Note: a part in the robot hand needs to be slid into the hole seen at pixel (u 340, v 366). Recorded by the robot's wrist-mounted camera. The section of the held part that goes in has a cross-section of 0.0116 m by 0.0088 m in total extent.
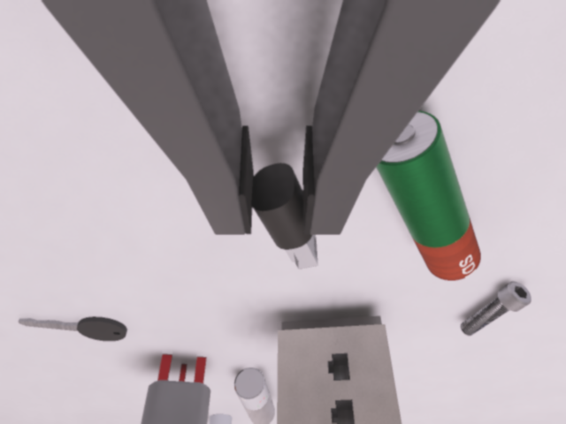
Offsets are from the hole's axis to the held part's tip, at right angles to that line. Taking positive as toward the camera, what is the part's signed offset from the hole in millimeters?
-8.1 mm
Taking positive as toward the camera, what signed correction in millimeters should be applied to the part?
+8.1 mm
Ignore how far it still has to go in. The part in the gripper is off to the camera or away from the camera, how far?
Away from the camera, 8.1 mm.
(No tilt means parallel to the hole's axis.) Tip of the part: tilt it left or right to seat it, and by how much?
Left by 11.5°
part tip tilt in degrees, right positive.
11.5
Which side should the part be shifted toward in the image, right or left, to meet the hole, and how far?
Right, 7.0 mm
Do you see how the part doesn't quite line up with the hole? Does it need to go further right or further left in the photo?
It needs to go further right.
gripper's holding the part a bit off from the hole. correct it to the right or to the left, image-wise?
to the right
